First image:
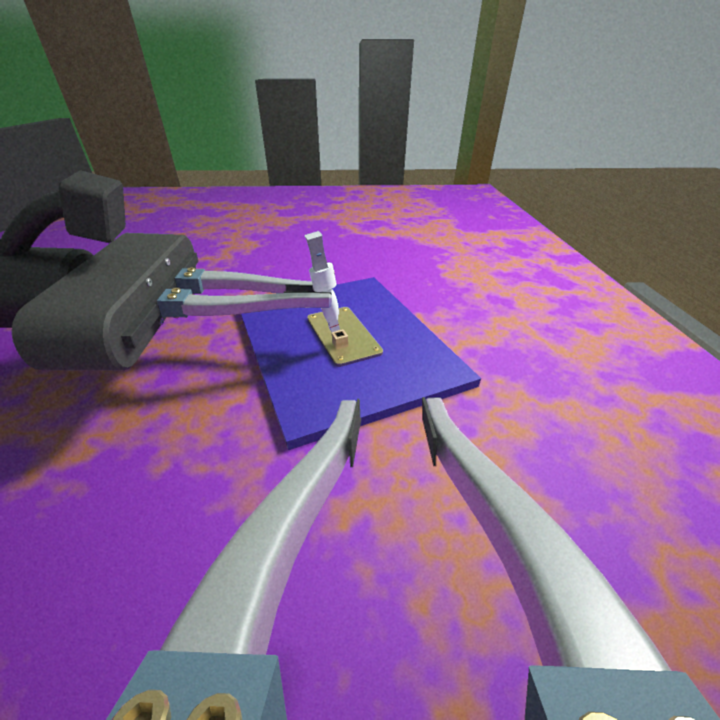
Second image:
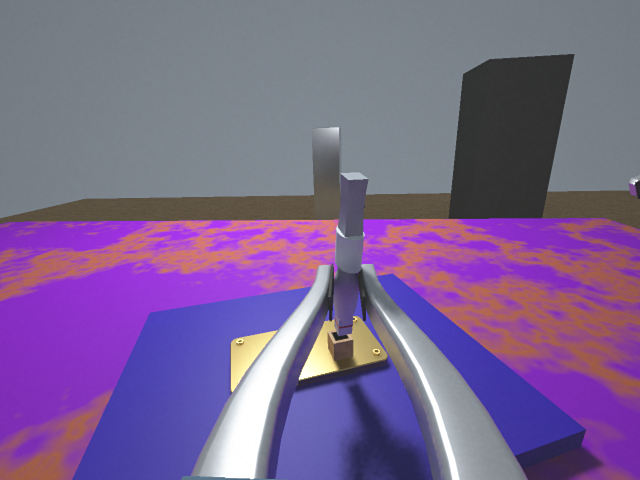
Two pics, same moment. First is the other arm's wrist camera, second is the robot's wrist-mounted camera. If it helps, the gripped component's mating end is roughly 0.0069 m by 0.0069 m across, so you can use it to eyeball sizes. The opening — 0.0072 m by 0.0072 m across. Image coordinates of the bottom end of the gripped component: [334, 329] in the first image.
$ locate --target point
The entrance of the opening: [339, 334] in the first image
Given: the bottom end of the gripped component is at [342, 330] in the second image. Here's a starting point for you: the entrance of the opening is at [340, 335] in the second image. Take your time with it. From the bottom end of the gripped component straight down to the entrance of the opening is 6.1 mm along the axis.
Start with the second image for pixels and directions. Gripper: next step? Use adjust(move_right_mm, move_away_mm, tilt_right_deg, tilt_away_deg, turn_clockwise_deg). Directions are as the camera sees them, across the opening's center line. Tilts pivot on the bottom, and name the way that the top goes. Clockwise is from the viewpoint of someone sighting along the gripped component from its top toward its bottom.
adjust(-1.5, 4.1, -4, 8, -2)

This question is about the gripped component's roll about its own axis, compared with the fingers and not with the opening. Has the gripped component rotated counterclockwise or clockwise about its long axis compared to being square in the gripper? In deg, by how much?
Hard to tell from this view: probably between 0° and 27° counterclockwise. I'd look again from closer, or from another side.
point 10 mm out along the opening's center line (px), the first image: [339, 323]
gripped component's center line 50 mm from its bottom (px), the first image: [321, 272]
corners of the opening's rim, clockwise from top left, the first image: [334, 332], [342, 330], [345, 335], [337, 337]
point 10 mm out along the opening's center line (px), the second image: [339, 318]
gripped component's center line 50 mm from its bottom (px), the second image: [349, 239]
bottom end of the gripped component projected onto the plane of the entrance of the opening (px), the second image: [343, 340]
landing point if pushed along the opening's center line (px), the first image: [334, 335]
